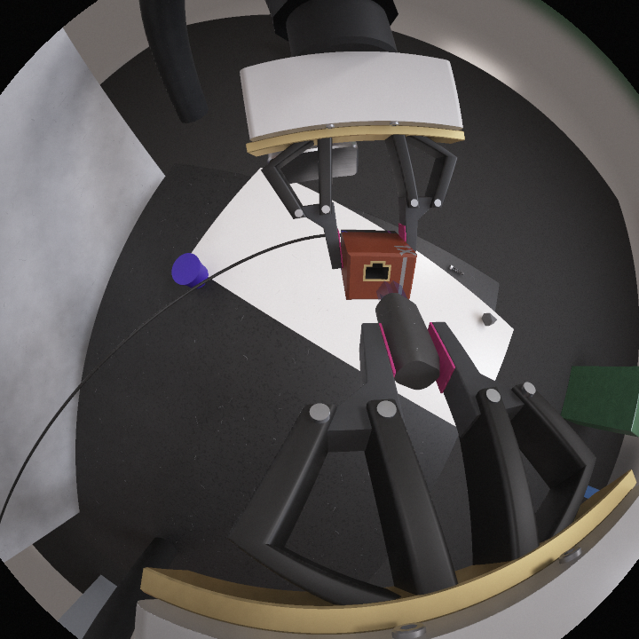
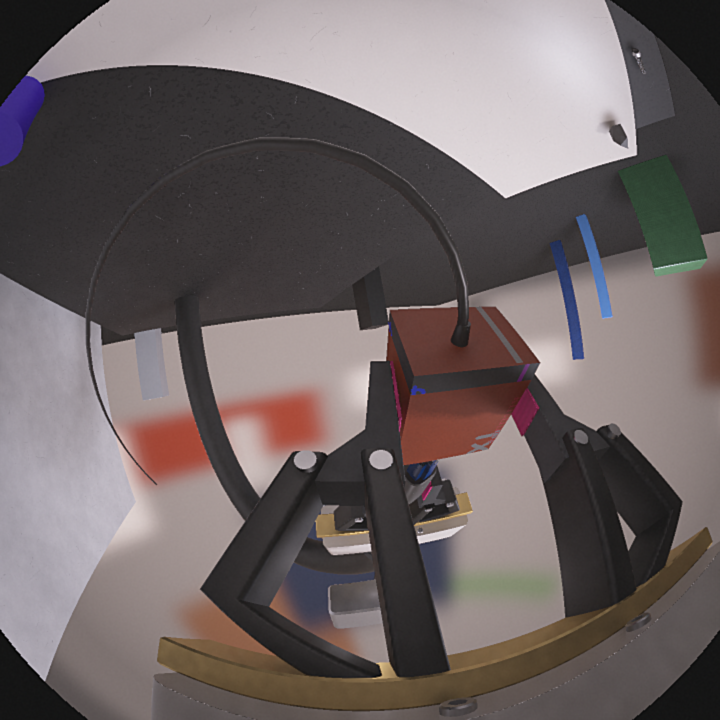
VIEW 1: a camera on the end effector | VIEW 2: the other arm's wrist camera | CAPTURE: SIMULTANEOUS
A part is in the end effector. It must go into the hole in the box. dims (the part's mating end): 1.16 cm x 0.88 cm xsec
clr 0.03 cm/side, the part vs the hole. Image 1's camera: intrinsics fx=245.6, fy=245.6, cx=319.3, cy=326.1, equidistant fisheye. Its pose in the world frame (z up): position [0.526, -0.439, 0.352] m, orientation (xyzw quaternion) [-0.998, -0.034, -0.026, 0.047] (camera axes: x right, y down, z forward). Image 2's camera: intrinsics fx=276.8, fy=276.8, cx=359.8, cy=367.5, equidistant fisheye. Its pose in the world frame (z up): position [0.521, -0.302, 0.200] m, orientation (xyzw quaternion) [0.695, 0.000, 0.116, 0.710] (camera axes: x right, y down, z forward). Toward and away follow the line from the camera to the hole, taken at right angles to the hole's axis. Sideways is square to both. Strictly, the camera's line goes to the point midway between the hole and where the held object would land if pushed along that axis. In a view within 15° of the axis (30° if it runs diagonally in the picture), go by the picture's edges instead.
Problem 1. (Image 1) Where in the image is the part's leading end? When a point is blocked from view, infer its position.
[390, 291]

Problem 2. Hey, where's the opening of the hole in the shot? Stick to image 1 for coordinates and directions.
[377, 273]

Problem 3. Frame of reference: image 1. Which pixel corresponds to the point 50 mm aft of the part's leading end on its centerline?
[417, 374]

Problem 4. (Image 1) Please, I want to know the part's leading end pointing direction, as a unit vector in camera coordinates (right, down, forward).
[0.06, -0.61, 0.79]

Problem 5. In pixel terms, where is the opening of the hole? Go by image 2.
[429, 437]

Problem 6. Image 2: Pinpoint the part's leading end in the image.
[426, 455]

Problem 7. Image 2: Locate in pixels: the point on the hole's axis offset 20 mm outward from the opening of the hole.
[420, 460]

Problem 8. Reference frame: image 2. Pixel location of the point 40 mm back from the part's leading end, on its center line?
[409, 488]

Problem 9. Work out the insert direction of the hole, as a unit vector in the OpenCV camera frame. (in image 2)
[-0.01, -0.72, -0.69]

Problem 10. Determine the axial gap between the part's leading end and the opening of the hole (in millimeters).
17.8 mm

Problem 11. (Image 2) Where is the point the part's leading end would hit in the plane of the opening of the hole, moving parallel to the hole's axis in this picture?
[435, 433]

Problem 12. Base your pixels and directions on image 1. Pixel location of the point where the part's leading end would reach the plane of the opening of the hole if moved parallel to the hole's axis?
[382, 275]

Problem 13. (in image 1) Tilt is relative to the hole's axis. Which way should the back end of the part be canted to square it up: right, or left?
It should be canted right.

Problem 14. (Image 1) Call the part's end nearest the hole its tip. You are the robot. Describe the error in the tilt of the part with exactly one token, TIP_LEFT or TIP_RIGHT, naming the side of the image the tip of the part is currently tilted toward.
TIP_RIGHT

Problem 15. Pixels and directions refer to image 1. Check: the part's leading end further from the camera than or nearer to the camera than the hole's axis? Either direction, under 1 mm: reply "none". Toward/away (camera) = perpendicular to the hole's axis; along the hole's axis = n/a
Further

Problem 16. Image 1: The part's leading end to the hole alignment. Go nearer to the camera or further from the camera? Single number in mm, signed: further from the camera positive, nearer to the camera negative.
-2.3

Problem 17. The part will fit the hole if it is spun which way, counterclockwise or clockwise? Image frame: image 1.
counterclockwise

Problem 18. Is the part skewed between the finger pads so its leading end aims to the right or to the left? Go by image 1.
Right
